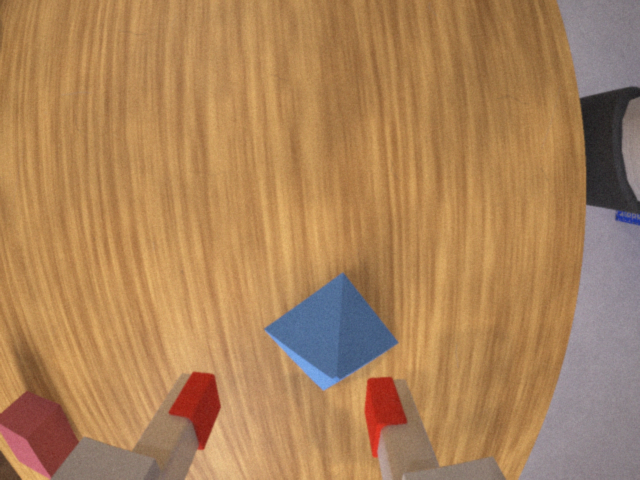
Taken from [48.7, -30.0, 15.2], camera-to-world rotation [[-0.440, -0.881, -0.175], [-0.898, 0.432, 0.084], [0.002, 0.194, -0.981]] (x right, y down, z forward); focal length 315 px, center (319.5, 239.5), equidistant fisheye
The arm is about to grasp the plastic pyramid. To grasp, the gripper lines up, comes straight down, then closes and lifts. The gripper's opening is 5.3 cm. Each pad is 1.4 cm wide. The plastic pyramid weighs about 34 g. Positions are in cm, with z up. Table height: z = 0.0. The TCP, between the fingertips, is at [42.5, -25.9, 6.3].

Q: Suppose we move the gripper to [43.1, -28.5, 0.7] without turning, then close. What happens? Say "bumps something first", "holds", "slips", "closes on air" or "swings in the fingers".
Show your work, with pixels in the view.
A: Open fingertips: [287, 296] and [394, 295]
Their height above the table: 0.7 cm
Way in: clear.
The fingers overlap it by 1.1 cm from their tips.
They meet a corner or a slope.
That's too steep for friction to hold.
Answer: slips
